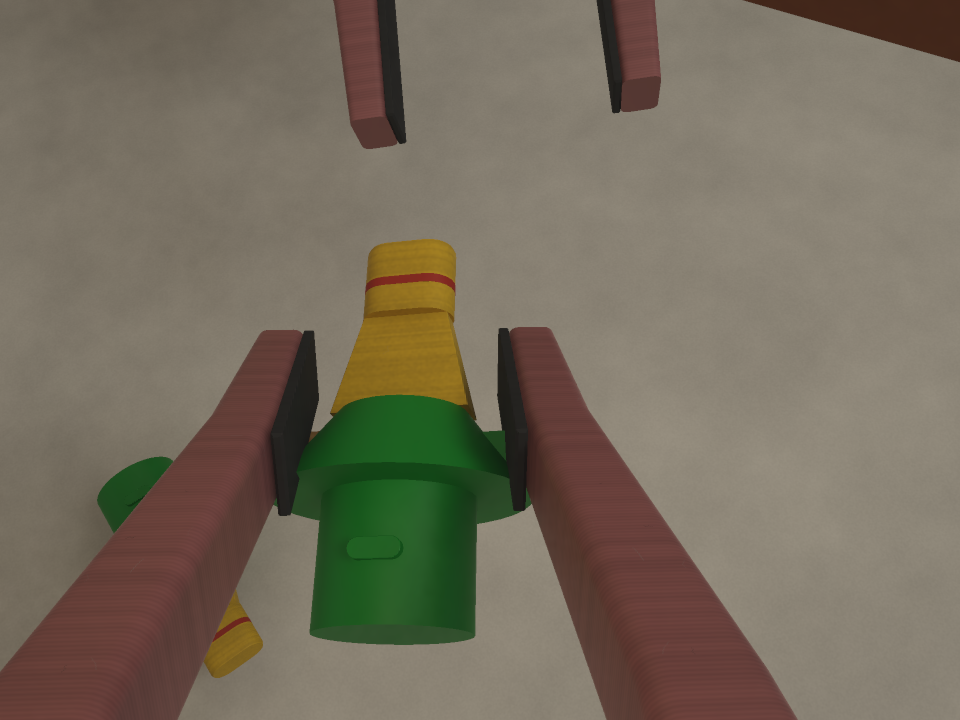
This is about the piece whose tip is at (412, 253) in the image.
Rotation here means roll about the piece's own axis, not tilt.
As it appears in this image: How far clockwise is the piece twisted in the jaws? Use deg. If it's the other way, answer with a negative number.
-14
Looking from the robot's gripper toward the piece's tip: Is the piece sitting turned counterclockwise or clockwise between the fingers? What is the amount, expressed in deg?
Counterclockwise, 14°
